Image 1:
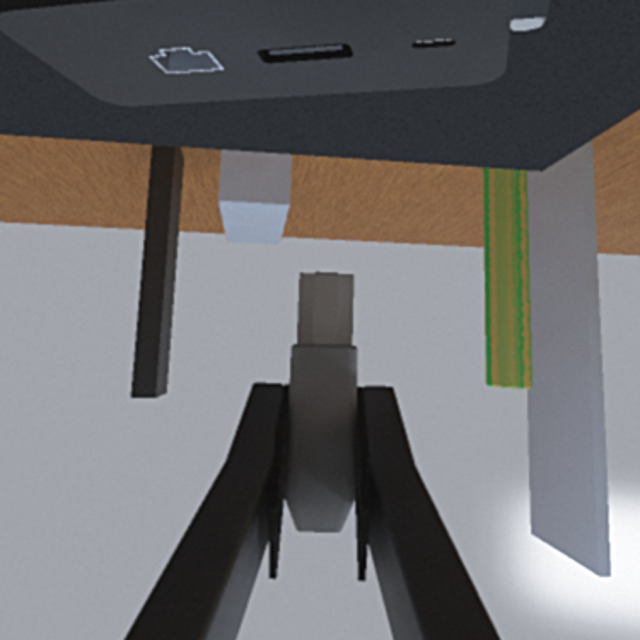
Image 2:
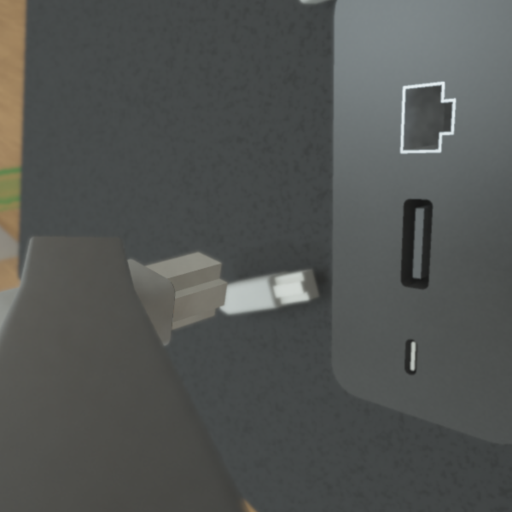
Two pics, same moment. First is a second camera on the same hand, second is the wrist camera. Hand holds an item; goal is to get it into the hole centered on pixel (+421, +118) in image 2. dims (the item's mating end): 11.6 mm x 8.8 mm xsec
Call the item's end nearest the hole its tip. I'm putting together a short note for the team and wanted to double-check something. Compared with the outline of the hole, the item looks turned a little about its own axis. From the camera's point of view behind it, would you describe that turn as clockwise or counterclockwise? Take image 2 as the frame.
Clockwise
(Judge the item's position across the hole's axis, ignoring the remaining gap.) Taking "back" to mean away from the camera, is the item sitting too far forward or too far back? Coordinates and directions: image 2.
too far back
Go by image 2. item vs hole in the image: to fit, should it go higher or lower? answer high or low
high
